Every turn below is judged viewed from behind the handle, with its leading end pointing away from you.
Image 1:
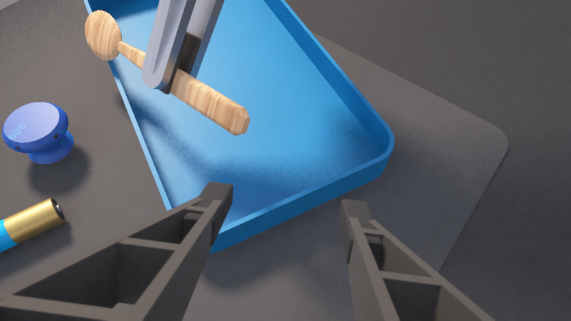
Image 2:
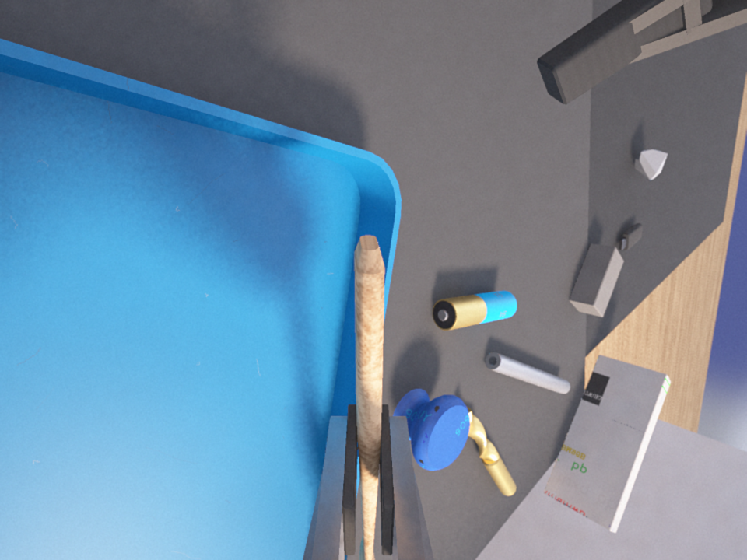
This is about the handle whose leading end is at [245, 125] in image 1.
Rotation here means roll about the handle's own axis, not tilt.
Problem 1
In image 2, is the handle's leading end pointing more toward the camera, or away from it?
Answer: Toward
